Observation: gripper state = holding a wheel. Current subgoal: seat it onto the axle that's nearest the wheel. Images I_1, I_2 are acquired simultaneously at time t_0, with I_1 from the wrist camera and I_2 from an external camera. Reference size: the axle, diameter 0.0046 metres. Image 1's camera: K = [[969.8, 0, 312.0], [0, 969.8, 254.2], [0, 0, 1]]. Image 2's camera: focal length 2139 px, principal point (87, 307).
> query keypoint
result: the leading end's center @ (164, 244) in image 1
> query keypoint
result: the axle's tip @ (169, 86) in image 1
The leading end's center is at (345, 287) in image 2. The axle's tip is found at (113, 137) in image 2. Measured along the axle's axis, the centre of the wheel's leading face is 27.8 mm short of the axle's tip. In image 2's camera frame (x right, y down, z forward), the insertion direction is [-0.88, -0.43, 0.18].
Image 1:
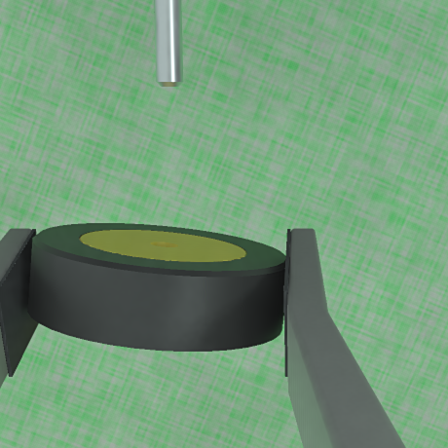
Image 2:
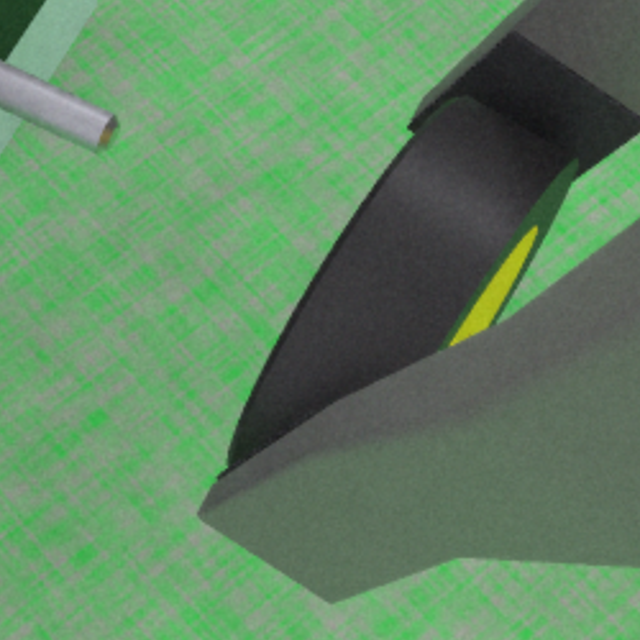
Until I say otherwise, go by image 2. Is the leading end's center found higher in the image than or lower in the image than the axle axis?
Lower

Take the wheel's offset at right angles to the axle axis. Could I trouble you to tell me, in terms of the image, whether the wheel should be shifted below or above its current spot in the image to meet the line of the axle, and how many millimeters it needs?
Above, 3.7 mm

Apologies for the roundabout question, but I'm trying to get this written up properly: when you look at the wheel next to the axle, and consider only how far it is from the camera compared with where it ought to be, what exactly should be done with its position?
Move it closer to the camera

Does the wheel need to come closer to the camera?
Yes.

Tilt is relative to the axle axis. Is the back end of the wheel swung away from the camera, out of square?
No

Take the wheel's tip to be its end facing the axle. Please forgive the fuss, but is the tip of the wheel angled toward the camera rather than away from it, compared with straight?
No
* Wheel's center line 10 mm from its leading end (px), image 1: (159, 299)
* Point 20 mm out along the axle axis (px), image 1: (172, 203)
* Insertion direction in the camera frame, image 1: [0.00, -0.99, -0.17]
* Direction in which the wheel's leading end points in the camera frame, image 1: [0.12, -0.98, -0.17]
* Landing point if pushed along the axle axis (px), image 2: (101, 171)
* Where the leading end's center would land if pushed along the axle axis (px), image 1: (160, 86)

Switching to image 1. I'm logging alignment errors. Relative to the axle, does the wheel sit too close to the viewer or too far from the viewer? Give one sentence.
It sits too far from the viewer.

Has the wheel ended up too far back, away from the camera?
Yes
